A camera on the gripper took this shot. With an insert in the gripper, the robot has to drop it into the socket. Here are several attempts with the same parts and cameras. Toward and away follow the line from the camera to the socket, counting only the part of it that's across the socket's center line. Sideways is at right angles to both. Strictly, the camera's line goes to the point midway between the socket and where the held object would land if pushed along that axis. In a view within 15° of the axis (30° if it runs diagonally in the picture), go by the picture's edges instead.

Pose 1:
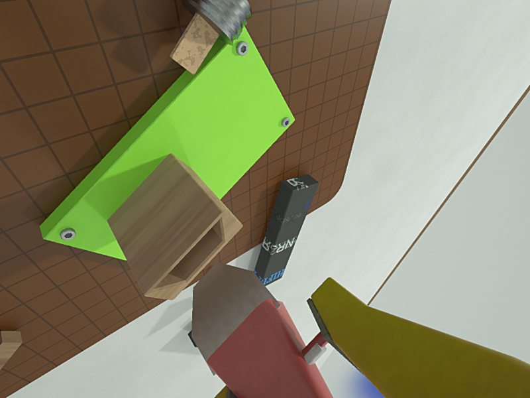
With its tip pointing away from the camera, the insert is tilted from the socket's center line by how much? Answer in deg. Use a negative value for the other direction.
0
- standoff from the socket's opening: 8.3 mm

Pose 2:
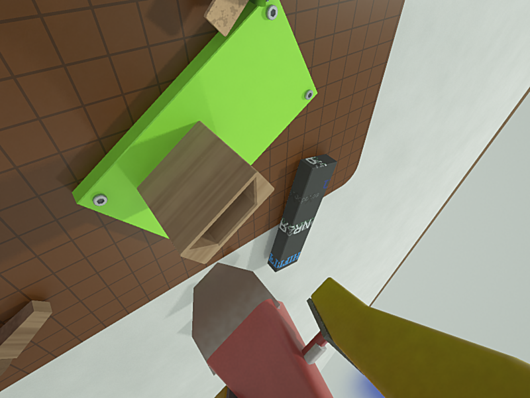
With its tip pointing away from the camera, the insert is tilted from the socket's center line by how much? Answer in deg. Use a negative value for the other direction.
0
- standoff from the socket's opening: 9.1 mm

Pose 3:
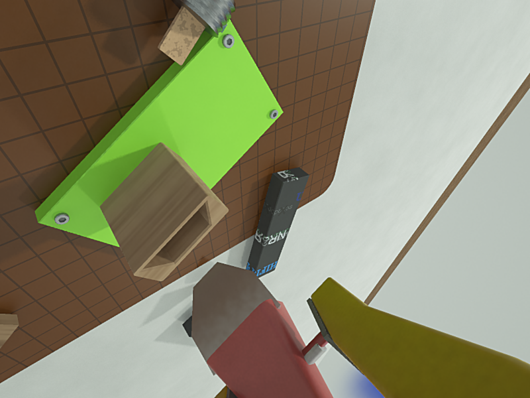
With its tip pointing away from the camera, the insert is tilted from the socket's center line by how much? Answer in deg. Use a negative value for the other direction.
0
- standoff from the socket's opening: 18.2 mm

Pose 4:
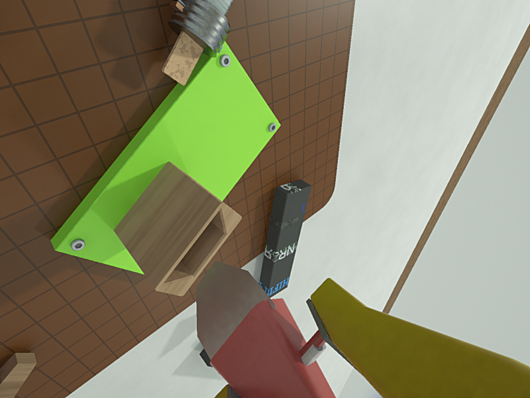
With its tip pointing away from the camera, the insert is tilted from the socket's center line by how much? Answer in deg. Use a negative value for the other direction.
-5
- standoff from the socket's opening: 12.5 mm

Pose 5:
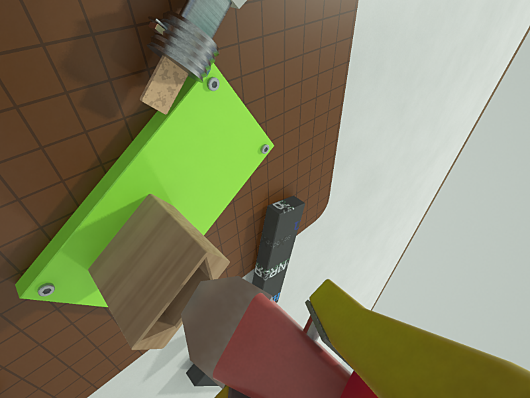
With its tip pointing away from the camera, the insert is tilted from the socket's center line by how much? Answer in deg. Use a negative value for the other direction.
5
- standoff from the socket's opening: 1.9 mm

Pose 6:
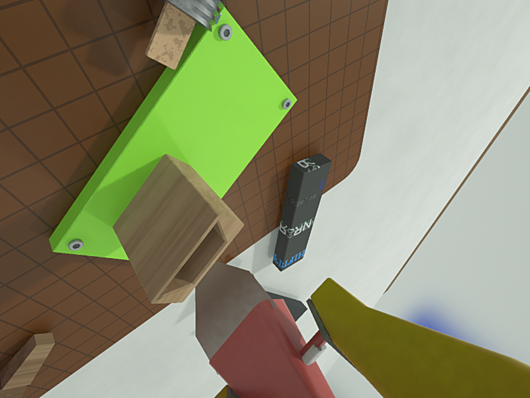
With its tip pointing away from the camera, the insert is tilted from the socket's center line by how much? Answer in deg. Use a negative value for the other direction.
0
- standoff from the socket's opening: 5.9 mm

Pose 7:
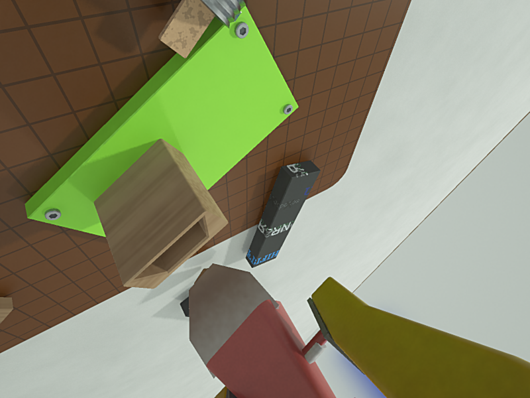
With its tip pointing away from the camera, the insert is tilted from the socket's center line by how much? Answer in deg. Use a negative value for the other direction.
5
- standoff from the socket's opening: 12.7 mm

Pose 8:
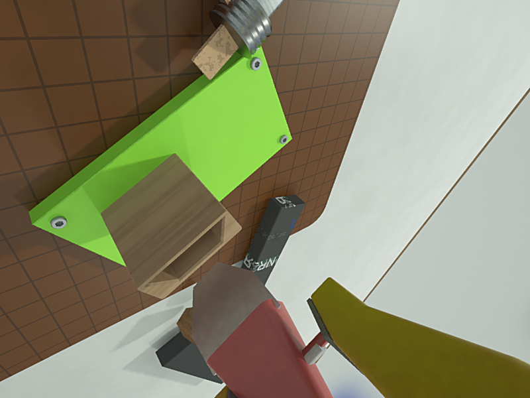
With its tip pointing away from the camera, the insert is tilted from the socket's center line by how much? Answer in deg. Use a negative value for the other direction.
0
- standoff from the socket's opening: 9.0 mm
